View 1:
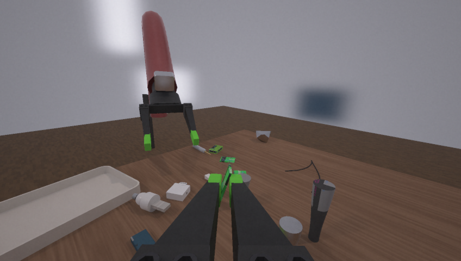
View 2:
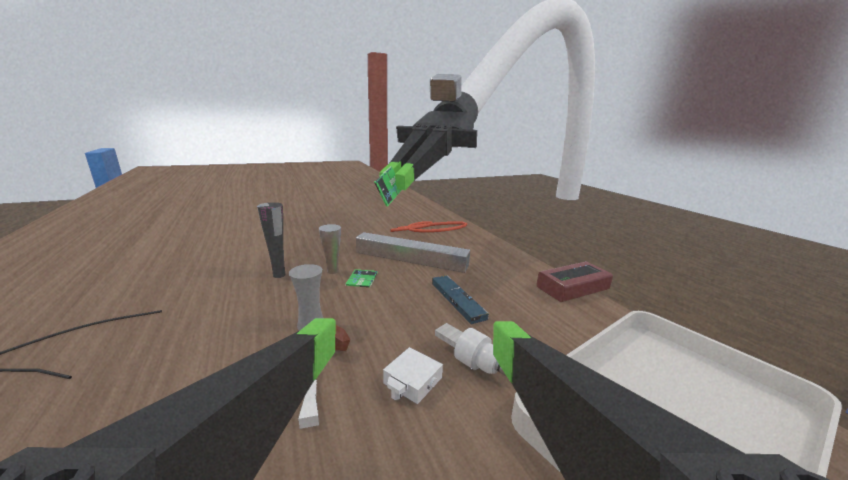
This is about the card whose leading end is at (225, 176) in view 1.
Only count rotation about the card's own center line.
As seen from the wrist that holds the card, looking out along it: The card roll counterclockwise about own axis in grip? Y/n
no
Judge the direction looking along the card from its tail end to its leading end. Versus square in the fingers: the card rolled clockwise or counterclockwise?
clockwise
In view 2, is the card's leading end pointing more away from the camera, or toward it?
toward
